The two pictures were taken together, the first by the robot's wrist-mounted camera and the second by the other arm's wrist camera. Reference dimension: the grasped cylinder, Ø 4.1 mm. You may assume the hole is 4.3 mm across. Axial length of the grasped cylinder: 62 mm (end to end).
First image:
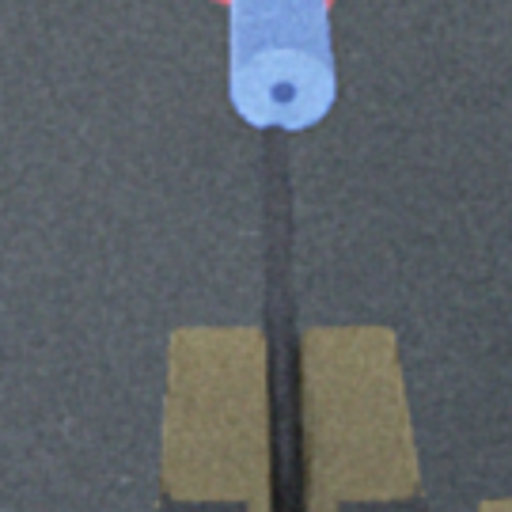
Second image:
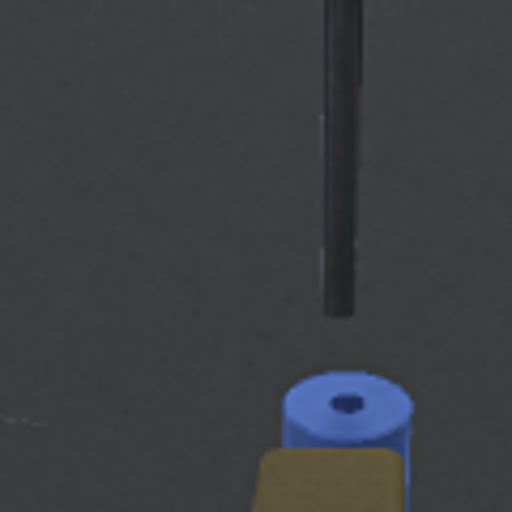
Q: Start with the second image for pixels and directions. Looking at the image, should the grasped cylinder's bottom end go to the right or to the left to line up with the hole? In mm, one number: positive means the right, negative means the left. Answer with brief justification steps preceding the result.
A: Tip at [337, 310], hole at [347, 403]
Gap along the axis ≈ 11.4 mm
Pushed straight in, it lands at [335, 394]
Its miss has a component of 12.0 px to the left
Scale that way ≈ 8.54 px/mm
Offset = 12.0 / 8.54 = 1.4 mm
Answer: 1.4
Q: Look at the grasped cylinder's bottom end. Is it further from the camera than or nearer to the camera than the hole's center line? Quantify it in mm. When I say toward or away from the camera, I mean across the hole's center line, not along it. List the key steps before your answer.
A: The second image: tip at [337, 310], hole at [347, 403]
The first image: tip at [273, 134], hole at [283, 92]
Let g be the gap along the axis, d the offset away from the second image's camera, and s the offset to the right in the second image
s ≈ -1.4 mm
In the second image it looks 10.7 mm out along the axis: 0.85 g + 0.52 d = 10.7
In the first image it looks 5.7 mm out along the axis: 0.62 g - 0.78 d - 0.07 s = 5.7
Solving: g = 11.4 mm, d = 1.9 mm
Answer: further, 1.9 mm
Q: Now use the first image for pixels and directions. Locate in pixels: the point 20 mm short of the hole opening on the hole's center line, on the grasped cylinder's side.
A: [287, 185]
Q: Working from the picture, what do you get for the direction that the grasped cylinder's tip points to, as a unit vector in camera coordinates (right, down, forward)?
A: [0.00, -0.68, 0.73]
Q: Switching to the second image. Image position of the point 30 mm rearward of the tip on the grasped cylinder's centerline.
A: [343, 66]
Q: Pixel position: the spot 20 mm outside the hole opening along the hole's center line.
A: [351, 250]
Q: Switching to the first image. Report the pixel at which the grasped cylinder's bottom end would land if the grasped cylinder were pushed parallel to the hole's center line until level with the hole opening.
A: [271, 83]
